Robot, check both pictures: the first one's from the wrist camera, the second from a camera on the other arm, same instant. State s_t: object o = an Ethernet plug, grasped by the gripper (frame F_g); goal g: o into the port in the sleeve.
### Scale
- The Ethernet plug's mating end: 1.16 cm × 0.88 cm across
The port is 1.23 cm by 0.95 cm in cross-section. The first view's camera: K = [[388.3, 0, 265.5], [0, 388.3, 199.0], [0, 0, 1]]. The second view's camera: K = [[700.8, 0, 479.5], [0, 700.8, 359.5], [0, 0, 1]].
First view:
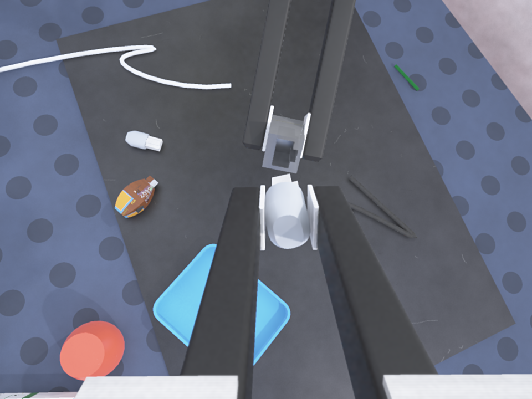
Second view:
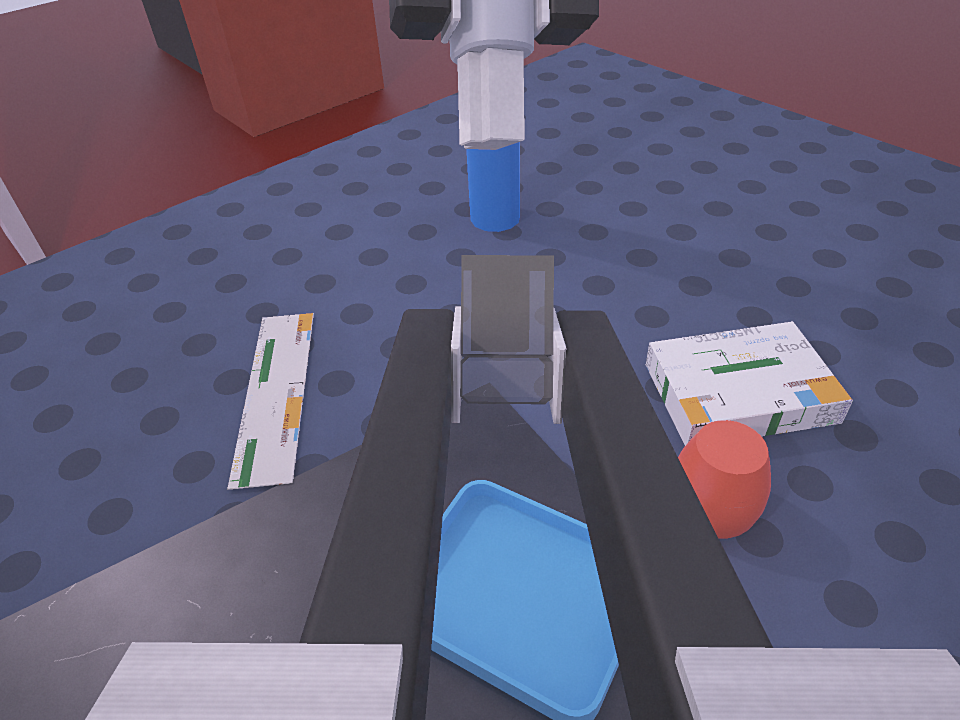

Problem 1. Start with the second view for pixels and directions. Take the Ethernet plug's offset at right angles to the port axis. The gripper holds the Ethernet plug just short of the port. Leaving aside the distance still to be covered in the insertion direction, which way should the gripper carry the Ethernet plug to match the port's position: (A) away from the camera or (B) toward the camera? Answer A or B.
B
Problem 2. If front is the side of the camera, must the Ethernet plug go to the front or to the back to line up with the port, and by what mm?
To the front, 4.4 mm.
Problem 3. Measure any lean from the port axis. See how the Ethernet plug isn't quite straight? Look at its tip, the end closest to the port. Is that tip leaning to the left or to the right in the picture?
Right
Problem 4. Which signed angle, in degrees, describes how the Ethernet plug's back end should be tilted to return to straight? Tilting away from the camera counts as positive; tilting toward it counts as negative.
+10.7°
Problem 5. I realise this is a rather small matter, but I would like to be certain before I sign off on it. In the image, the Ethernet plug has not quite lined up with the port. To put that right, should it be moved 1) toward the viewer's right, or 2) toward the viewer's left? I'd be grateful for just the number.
1
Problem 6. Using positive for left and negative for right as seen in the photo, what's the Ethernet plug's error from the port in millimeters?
+2.4 mm
